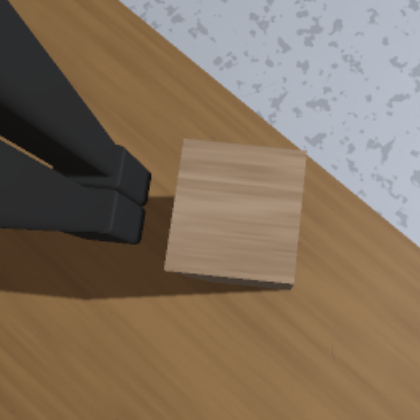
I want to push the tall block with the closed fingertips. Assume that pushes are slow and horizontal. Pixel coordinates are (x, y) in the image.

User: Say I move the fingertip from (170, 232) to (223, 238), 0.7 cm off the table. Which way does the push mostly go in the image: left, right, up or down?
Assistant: right

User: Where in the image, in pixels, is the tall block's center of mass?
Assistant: (248, 229)

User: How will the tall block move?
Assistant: It slides along with almost no turn.
